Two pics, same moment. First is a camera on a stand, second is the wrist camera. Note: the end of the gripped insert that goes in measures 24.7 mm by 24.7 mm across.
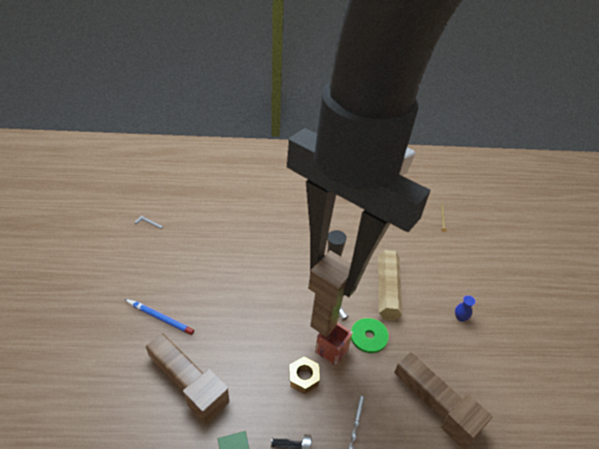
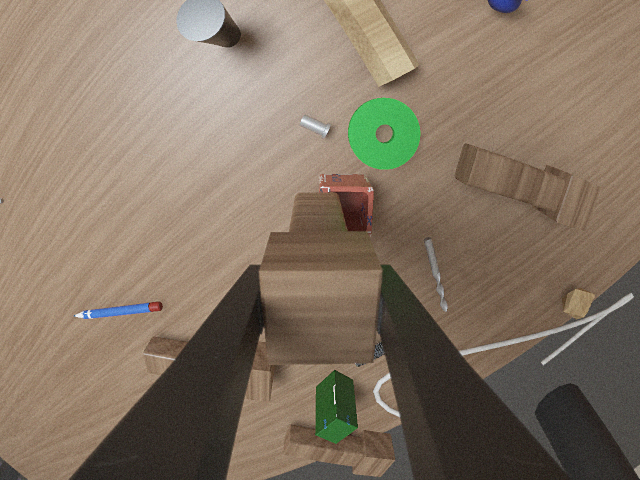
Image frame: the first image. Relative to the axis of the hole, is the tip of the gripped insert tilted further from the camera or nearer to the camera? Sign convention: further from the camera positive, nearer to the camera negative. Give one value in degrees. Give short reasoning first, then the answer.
Tip at (323, 324)
50 mm back along its center line: (328, 300)
If it were straight, that would be at (327, 299)
The difference has a component of 0.3 px nearer to the camera
At about 0.76 px/mm, that's 0.3 / 0.76 = 0.4 mm
Its tail end leans asin(0.4 / 50) = 0° that way
=> 0
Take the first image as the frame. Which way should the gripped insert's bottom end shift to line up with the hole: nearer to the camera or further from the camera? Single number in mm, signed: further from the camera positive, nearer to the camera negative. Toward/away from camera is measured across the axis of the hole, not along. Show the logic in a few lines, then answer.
The first image: tip at (323, 324), hole at (334, 334)
The second image: tip at (316, 213), hole at (346, 212)
Let g be the gap along the axis, d the offset away from the first image's camera, and s the offset to the right in the first image
s ≈ -14.8 mm
In the first image it looks 8.2 mm out along the axis: 0.53 g + 0.85 d + 0.02 s = 8.2
In the second image it looks -3.5 mm out along the axis: 0.31 g - 0.93 d - 0.21 s = -3.5
Solving: g = 3.0 mm, d = 8.1 mm
=> -8.1
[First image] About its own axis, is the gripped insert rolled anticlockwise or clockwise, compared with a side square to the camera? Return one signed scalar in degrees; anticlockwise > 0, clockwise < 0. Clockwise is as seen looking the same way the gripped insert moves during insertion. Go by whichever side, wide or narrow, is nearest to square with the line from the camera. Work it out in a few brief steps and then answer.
Across its tip, its midline runs from (315, 319) to (331, 330)
Square to the camera, that would run from (313, 322) to (333, 326)
So it's rolled about 26° clockwise
=> -26
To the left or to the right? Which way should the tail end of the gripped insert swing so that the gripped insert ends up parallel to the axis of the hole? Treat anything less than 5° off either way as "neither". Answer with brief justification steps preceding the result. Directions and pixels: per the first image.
Tip at (323, 324)
50 mm back along its center line: (328, 300)
If it were straight, that would be at (327, 299)
The difference has a component of 0.8 px to the right
At about 0.92 px/mm, that's 0.8 / 0.92 = 0.9 mm
Its tail end leans asin(0.9 / 50) = 1° that way, so its tip points to the left
=> neither
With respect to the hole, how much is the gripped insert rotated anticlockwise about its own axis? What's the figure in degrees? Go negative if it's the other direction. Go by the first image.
0
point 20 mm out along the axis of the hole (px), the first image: (336, 325)
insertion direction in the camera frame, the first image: [-0.06, 0.68, 0.73]
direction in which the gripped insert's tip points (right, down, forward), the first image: [-0.08, 0.67, 0.74]
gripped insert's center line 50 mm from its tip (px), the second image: (318, 248)
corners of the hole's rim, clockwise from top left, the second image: (324, 191), (368, 191), (366, 233), (324, 233)
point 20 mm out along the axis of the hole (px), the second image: (348, 224)
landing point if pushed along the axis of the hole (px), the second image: (316, 211)
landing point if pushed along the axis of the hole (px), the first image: (323, 326)
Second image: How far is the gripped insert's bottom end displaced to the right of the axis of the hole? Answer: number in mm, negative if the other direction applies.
-16.7
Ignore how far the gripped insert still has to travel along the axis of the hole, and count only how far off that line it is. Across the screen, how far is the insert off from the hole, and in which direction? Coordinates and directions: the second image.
16.7 mm to the left
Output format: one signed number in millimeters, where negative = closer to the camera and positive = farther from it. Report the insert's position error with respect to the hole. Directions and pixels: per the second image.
-2.6
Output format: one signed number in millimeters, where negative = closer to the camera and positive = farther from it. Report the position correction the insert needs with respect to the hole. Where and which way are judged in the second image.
2.6
